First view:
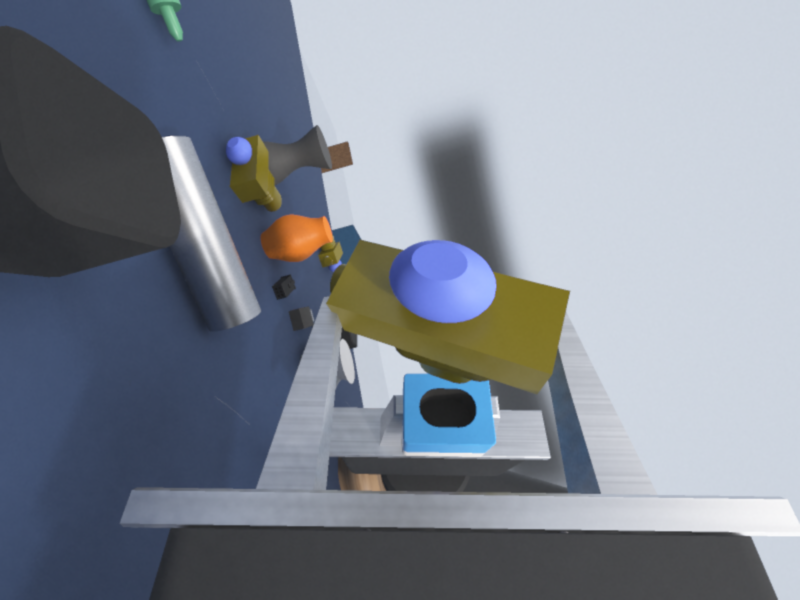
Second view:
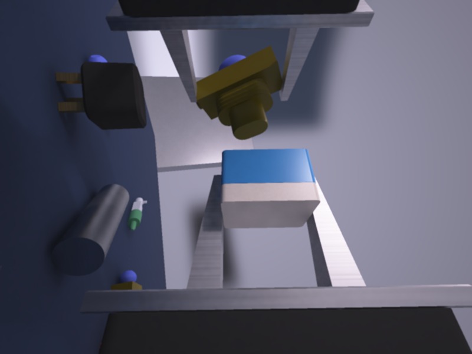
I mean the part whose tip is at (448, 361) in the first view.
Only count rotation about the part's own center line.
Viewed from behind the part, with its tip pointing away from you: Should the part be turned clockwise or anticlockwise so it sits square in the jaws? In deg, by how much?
anticlockwise, 21°
